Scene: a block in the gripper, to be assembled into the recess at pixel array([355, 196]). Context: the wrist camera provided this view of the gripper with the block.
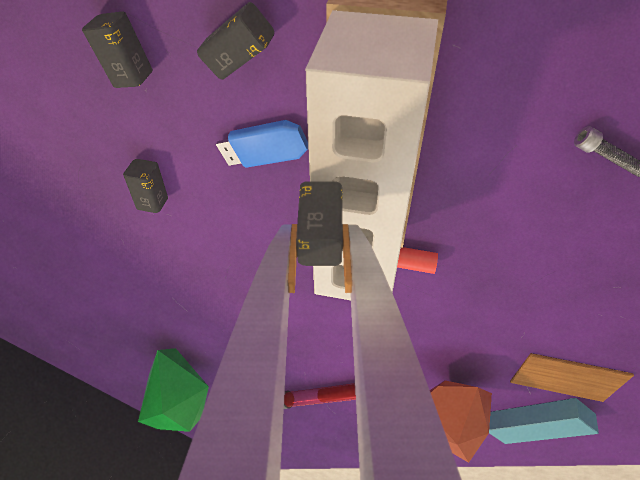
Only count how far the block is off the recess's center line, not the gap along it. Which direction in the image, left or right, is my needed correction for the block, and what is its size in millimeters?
Right, 12.3 mm

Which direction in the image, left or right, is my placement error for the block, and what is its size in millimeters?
Left, 12.3 mm

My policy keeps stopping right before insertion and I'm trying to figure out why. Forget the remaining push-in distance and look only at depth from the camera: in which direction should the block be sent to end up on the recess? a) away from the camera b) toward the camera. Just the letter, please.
b

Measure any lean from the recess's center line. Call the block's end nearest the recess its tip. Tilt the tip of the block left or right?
Right

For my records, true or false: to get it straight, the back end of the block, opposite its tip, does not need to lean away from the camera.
True

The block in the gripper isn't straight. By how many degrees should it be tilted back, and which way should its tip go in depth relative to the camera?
2°, tip away from the camera

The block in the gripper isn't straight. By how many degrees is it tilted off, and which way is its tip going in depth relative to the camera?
2°, tip toward the camera
